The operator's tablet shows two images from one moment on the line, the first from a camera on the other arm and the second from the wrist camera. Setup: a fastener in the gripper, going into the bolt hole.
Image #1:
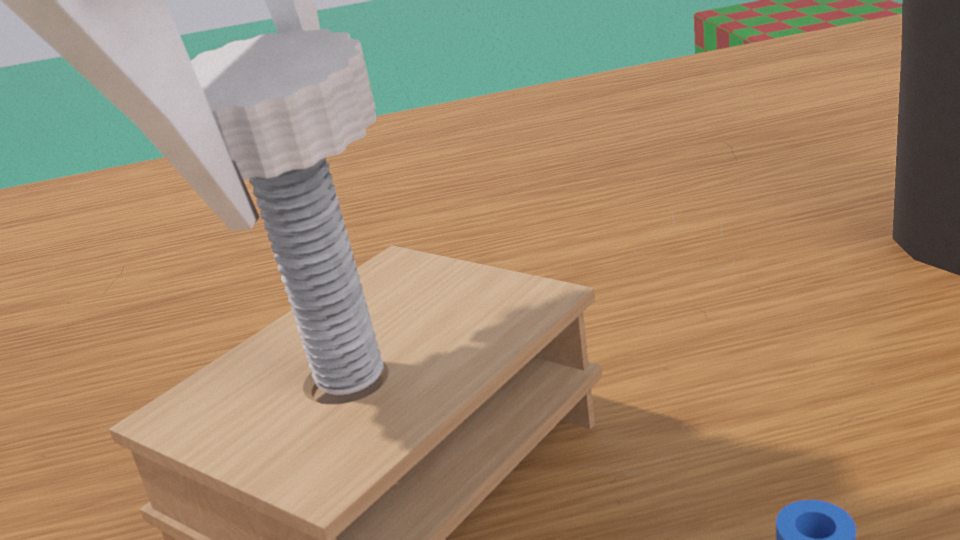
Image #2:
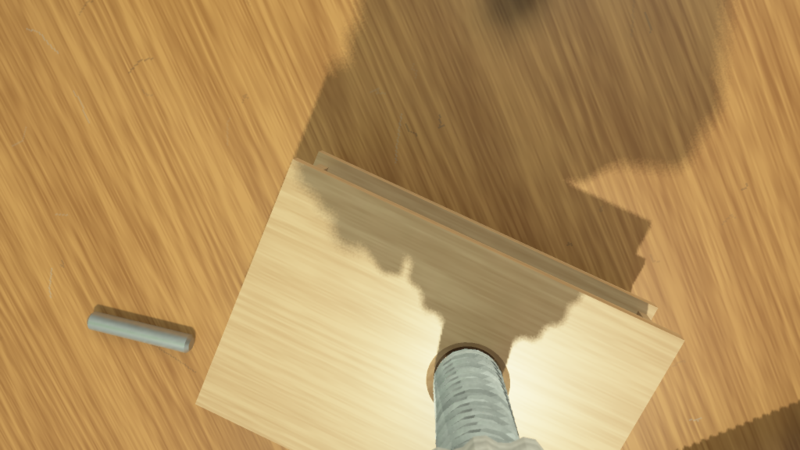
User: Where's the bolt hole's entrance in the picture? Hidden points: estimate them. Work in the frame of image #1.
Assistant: [345, 379]
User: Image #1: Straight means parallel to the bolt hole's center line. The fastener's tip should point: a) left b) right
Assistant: a
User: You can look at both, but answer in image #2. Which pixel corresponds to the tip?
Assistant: [467, 380]
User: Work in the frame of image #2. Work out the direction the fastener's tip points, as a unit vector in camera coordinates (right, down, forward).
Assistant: [0.03, -0.19, 0.98]
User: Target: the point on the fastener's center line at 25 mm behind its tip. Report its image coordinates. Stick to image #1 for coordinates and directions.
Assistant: [327, 300]
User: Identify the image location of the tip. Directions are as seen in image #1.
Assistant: [349, 373]
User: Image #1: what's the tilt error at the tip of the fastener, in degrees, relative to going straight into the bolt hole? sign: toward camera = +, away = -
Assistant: -5.0°
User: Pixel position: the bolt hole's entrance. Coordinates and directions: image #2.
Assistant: [467, 382]
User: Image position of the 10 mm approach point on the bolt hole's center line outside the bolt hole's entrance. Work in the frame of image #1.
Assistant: [338, 348]
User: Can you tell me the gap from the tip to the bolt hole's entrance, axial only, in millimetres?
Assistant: 1.9
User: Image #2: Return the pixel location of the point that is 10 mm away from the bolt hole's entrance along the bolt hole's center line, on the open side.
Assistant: [466, 397]
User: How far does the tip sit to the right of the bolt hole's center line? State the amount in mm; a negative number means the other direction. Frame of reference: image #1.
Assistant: +1.3
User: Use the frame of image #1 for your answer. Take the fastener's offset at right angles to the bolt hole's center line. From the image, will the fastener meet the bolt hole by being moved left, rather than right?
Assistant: Yes
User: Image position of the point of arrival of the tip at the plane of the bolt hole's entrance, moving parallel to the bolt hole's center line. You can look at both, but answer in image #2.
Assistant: [467, 377]
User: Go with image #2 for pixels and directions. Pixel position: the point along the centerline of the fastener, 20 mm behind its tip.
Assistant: [473, 413]
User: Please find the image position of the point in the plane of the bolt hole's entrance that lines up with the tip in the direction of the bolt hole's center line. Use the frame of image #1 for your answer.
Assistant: [350, 379]
